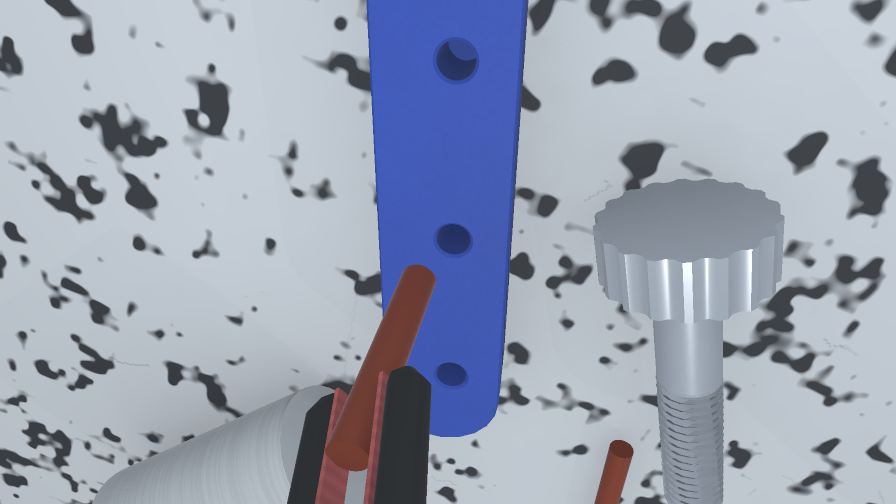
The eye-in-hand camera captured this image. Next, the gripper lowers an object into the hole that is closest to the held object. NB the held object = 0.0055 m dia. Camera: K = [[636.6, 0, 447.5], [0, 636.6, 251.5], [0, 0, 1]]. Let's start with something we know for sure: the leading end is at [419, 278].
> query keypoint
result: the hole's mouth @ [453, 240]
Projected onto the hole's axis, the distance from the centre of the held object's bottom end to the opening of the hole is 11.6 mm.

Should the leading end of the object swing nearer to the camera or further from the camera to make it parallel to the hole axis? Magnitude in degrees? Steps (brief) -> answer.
Leading end at [419, 278]
30 mm back along its center line: [356, 433]
If it were straight, that would be at [371, 417]
The difference has a component of 21.8 px further from the camera
At about 5.95 px/mm, that's 21.8 / 5.95 = 3.7 mm
Its rear end leans asin(3.7 / 30) = 7° that way, so its leading end points nearer to the camera
Answer: further, 7 deg
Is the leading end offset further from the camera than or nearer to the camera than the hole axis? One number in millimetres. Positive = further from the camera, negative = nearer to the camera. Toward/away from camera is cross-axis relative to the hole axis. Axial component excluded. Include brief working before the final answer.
Leading end at [419, 278], hole at [453, 240]
Gap along the axis ≈ 11.6 mm
Pushed straight in, it lands at [431, 242]
Its miss has a component of 7.9 px further from the camera
Scale that way ≈ 5.04 px/mm
Offset = 7.9 / 5.04 = 1.6 mm
Answer: 1.6
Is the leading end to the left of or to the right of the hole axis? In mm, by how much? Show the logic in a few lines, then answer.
Leading end at [419, 278], hole at [453, 240]
Gap along the axis ≈ 11.6 mm
Pushed straight in, it lands at [431, 242]
Its miss has a component of 20.3 px to the left
Scale that way ≈ 5.85 px/mm
Offset = 20.3 / 5.85 = 3.5 mm
Answer: left, 3.5 mm
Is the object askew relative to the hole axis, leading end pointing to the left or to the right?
right
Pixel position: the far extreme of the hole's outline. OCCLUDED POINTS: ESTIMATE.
[448, 254]
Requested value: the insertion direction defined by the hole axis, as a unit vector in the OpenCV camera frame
[0.14, -0.50, 0.85]
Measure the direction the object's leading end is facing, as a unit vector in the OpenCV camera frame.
[0.21, -0.58, 0.78]
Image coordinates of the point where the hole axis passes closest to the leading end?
[442, 277]
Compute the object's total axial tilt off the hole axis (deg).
7 deg
